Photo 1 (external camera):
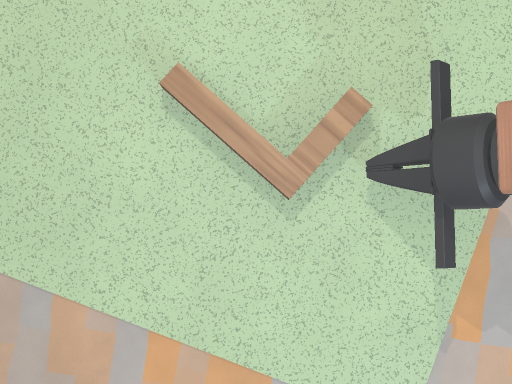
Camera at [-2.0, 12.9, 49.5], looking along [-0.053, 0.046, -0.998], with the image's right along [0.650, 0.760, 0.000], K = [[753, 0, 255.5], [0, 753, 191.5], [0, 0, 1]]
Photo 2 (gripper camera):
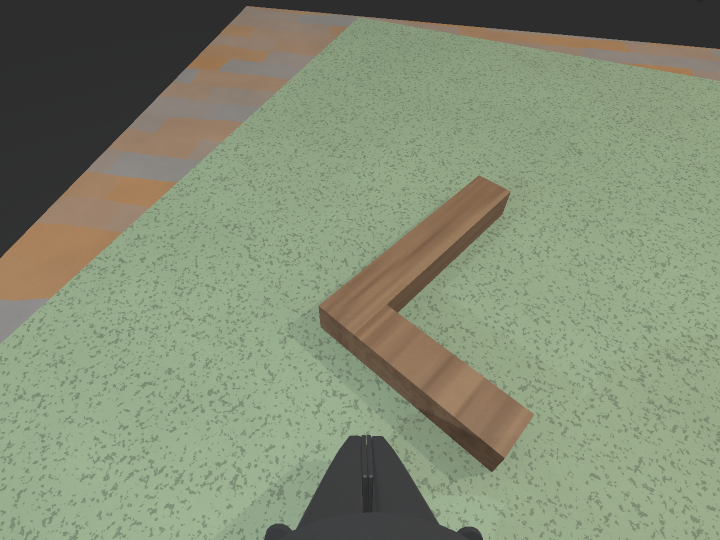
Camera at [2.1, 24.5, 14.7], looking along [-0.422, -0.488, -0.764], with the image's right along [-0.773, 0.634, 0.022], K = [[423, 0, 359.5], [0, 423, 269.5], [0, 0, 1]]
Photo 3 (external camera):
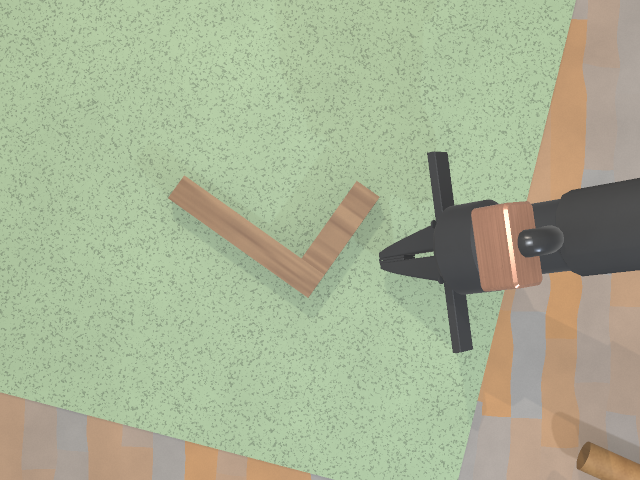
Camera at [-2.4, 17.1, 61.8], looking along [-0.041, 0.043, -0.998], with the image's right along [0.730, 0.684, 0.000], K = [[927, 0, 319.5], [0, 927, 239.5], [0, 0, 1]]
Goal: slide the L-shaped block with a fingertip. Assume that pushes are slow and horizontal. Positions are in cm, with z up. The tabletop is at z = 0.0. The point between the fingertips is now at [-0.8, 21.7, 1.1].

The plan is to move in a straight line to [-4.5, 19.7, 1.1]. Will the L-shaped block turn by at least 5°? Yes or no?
No
